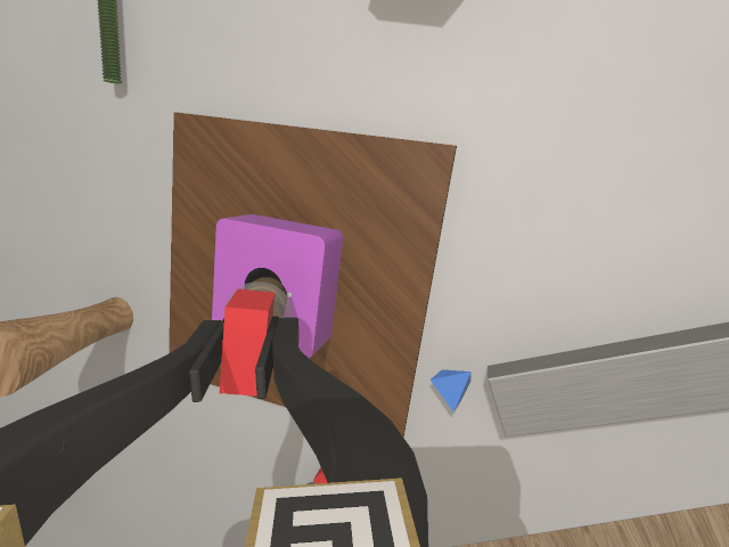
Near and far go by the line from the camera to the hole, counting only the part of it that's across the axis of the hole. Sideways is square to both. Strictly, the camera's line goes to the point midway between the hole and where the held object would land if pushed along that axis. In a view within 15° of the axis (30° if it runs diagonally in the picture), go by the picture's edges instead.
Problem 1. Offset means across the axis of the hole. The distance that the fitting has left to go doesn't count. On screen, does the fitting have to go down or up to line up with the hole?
Up
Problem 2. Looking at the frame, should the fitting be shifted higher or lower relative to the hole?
Higher
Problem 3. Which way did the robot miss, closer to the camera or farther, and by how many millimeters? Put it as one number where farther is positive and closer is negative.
-6 mm
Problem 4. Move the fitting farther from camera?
Yes
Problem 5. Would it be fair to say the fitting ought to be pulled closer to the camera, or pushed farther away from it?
pushed
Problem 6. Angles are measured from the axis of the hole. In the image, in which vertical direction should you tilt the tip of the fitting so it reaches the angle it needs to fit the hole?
Down
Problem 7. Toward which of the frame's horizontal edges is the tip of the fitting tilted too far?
Toward the top edge
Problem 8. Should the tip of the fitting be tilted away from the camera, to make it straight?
No
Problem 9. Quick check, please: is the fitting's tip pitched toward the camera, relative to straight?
No
